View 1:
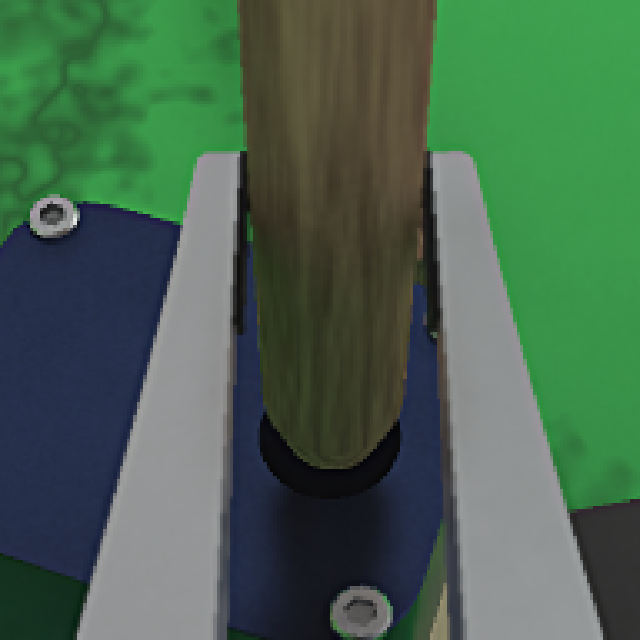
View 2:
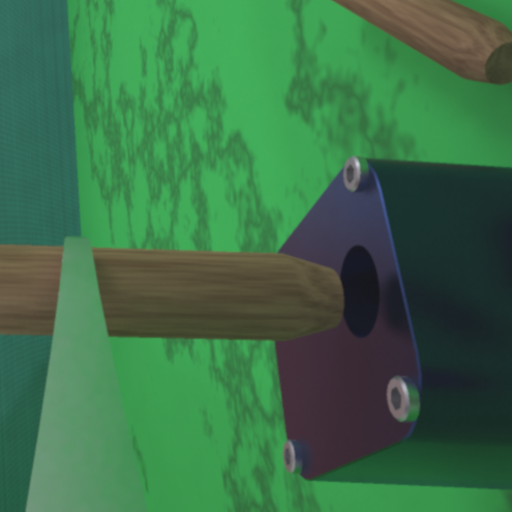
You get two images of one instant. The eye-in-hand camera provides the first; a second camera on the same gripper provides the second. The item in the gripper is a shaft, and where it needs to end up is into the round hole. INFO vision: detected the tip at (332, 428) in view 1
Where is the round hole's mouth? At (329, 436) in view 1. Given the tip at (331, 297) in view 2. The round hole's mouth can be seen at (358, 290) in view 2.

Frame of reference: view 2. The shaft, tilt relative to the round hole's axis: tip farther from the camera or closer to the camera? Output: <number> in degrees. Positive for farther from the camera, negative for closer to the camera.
1
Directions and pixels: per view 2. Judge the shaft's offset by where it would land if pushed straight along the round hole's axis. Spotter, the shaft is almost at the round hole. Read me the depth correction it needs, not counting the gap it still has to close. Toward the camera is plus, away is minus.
-1.6 mm
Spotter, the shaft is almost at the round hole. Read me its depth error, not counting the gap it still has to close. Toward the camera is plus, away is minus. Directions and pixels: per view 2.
+1.6 mm
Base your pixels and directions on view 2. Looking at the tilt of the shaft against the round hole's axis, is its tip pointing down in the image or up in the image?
Up
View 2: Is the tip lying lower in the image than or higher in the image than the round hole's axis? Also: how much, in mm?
1.5 mm lower
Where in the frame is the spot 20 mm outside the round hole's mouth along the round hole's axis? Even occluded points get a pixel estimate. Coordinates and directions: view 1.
(330, 348)
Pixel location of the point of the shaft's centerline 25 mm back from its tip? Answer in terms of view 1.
(334, 318)
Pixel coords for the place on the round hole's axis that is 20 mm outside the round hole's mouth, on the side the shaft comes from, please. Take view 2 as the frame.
(252, 284)
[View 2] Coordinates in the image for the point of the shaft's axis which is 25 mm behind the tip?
(196, 294)
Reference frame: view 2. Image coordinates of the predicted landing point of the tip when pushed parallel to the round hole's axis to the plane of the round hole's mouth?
(362, 299)
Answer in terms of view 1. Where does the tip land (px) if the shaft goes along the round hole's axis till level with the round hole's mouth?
(332, 452)
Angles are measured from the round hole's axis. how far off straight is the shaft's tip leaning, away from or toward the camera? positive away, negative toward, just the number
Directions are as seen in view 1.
+2°
